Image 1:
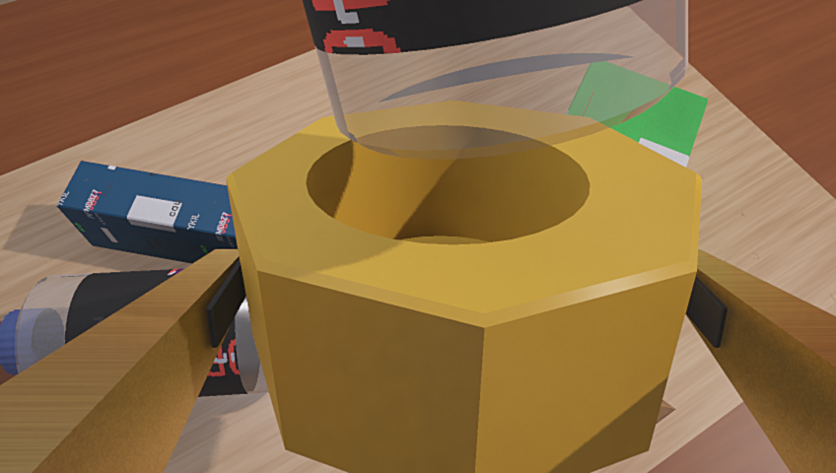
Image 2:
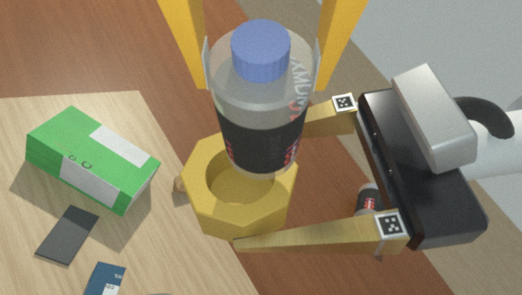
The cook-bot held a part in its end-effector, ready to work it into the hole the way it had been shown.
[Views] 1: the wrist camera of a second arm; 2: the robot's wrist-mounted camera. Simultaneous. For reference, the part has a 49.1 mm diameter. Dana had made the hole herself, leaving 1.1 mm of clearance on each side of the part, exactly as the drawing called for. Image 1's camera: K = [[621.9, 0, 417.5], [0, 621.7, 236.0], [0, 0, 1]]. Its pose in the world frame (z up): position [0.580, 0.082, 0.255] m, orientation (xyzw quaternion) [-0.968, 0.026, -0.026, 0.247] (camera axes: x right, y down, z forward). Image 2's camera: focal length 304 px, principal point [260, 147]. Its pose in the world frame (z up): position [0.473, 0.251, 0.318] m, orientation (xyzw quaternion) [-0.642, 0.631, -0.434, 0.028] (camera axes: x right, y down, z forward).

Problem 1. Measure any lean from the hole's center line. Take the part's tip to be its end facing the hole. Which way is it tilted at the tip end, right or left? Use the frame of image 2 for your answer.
right

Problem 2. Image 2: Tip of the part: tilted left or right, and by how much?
Right by 2°

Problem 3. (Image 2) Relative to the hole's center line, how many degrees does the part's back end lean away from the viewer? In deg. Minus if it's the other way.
-11

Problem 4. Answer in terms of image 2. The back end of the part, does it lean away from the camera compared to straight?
No

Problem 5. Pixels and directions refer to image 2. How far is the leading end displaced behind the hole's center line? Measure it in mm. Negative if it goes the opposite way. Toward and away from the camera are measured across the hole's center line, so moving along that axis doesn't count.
8
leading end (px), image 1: [504, 97]
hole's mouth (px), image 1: [446, 173]
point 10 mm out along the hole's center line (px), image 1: [448, 121]
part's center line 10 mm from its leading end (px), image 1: [494, 27]
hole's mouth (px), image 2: [240, 173]
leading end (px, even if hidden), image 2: [262, 147]
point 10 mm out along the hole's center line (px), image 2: [239, 165]
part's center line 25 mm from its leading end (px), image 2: [261, 130]
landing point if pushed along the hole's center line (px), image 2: [261, 163]
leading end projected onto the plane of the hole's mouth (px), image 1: [495, 215]

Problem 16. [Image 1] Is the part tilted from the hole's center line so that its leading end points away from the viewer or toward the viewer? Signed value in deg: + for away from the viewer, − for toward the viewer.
-1
